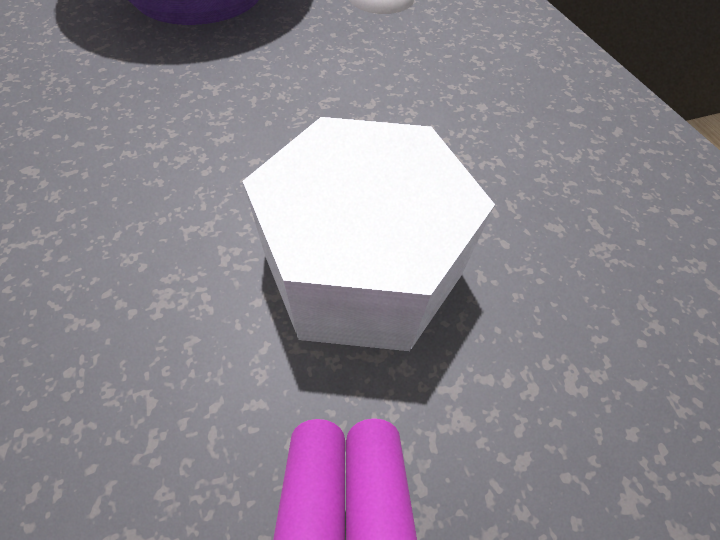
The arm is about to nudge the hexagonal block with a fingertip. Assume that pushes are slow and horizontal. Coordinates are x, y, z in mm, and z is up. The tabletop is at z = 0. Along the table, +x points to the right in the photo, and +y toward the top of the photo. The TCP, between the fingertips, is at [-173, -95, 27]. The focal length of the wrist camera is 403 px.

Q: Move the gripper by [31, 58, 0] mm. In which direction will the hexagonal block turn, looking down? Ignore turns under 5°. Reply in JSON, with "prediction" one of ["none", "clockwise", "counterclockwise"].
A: {"prediction": "counterclockwise"}

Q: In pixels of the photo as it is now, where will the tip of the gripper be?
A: [447, 257]

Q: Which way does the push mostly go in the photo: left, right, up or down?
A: up

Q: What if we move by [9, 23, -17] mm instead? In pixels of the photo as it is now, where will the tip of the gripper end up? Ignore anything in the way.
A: [375, 379]

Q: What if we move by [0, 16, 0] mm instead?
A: [346, 387]
